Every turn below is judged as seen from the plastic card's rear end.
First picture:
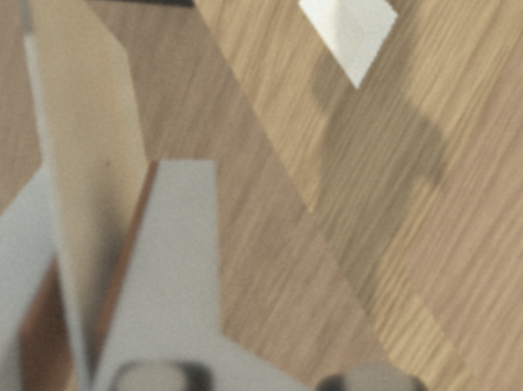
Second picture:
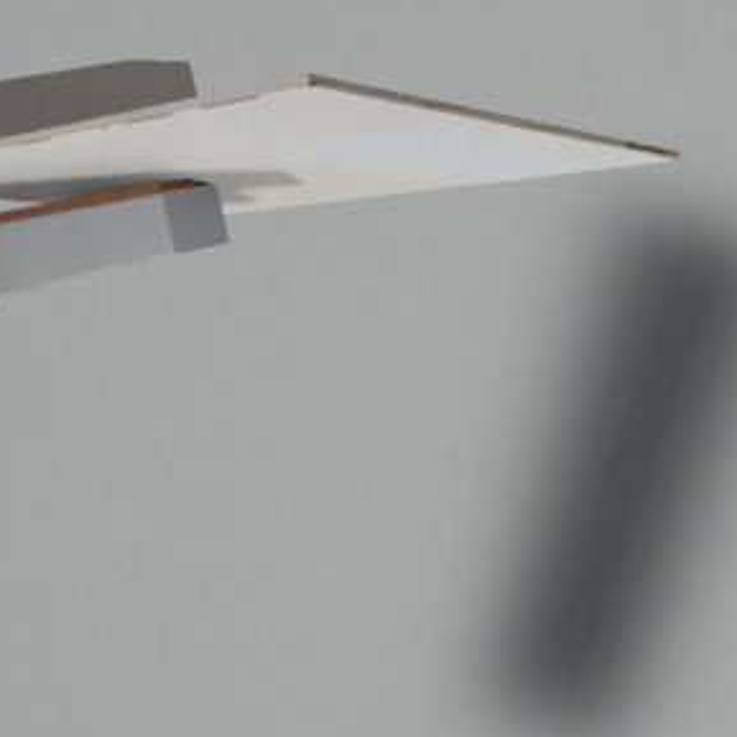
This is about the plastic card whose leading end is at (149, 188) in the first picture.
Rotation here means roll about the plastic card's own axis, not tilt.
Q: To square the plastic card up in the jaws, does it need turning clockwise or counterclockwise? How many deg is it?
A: 12 degrees clockwise
